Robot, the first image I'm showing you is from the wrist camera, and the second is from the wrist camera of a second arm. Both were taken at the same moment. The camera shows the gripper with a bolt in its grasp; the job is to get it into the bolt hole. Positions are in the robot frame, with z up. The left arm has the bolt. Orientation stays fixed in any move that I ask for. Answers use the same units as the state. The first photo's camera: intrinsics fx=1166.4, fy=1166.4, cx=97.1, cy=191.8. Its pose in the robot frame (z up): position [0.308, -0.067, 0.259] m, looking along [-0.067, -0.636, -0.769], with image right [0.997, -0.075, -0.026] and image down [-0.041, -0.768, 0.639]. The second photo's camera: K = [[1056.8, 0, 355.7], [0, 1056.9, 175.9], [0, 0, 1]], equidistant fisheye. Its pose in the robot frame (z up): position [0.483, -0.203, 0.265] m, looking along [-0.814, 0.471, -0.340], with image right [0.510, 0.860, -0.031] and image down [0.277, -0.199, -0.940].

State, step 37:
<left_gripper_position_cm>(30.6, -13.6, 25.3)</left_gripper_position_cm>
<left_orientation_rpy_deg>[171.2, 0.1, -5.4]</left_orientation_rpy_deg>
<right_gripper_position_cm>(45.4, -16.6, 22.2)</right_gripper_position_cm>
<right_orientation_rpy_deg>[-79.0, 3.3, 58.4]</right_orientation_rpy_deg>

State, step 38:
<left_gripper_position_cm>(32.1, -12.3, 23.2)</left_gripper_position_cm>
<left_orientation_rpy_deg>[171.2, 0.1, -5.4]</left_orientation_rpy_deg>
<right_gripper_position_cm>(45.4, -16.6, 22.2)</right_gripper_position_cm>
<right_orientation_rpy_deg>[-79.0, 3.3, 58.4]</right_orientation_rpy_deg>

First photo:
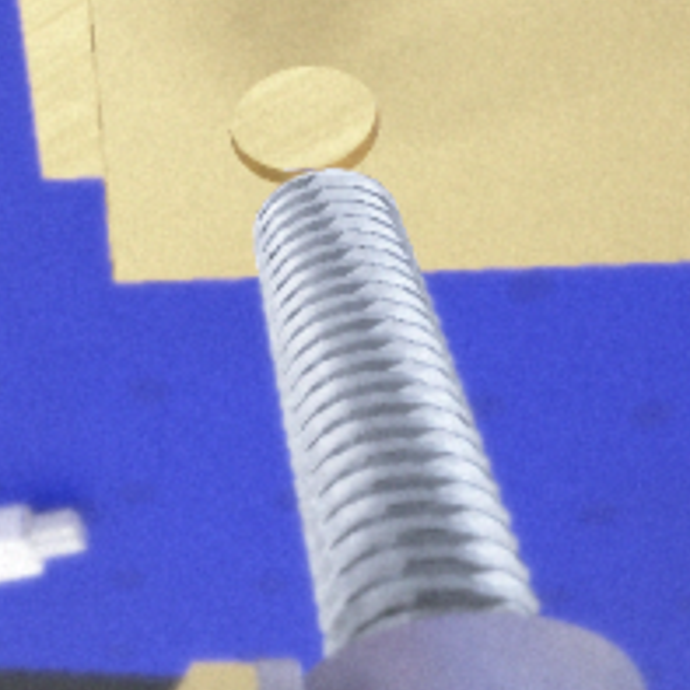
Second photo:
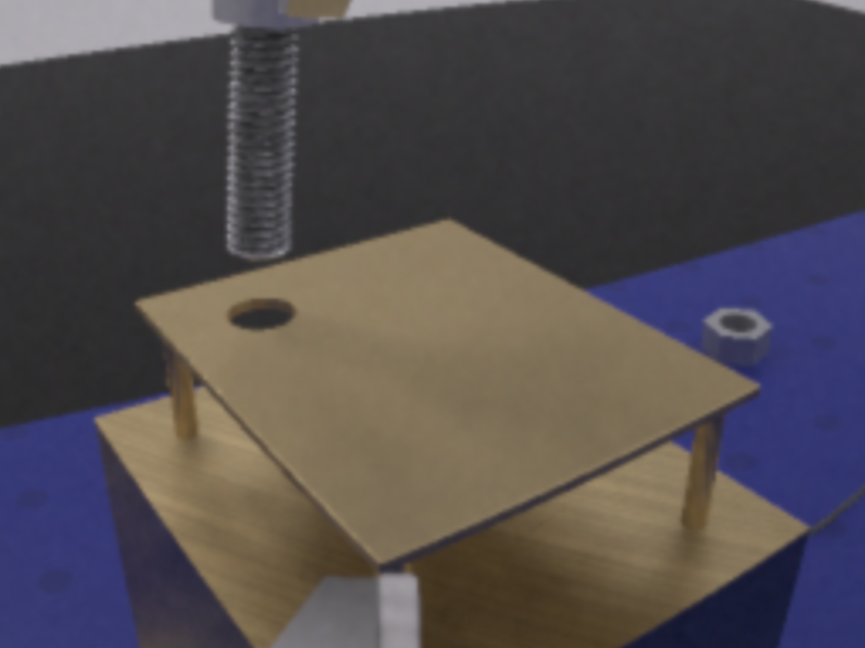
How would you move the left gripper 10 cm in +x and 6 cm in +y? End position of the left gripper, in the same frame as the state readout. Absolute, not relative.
(42.1, -6.3, 23.2)

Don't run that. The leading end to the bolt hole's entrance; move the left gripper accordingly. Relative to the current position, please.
(0.0, 0.0, -1.4)

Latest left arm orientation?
[171.2, 0.1, -5.4]
